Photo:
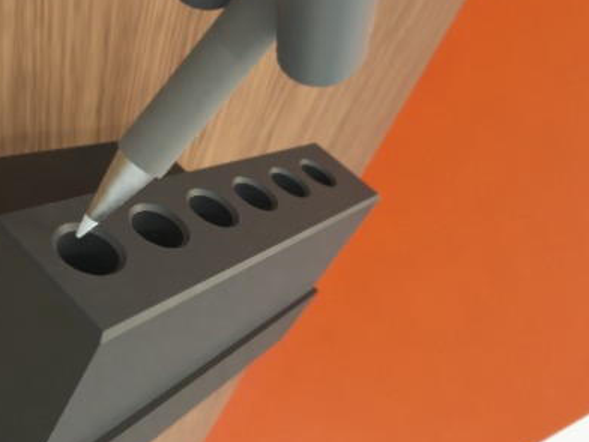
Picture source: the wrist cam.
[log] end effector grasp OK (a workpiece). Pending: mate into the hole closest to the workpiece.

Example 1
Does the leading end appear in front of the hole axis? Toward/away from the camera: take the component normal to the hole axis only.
No

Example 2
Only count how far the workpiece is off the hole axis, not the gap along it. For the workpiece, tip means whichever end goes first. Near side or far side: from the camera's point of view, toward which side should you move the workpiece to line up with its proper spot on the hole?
Near side

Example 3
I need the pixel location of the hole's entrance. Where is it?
[90, 248]

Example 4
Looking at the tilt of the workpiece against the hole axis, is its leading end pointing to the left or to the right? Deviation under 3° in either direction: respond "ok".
Left

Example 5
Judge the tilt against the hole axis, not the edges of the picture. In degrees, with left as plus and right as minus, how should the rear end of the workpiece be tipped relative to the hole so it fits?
+13°

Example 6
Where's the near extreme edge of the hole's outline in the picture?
[82, 267]

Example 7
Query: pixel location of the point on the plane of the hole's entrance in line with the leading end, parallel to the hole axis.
[77, 236]

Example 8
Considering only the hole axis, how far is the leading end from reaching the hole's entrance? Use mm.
0 mm

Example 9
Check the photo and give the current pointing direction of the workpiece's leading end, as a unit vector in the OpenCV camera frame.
[-0.66, 0.72, 0.24]

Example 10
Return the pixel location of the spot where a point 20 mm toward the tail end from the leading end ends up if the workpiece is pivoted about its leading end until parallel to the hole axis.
[120, 142]

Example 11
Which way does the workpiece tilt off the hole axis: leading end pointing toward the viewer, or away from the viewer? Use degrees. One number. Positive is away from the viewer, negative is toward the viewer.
-11

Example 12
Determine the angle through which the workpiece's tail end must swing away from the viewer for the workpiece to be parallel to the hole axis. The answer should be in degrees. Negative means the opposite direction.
-11
